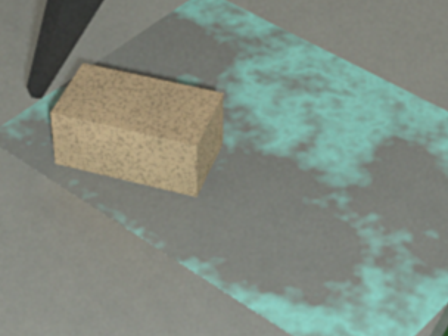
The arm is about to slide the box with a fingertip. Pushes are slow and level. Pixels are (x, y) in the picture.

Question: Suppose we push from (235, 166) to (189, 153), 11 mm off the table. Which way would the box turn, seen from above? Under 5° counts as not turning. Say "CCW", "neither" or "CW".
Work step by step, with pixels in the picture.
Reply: In the picture, it goes mostly left.
The center of mass is at (138, 128). Projected to the push's height, it's at (139, 140).
The push's line passes through the center of mass.
Pushing left, through the center of mass, slides it with almost no turn.
Answer: neither
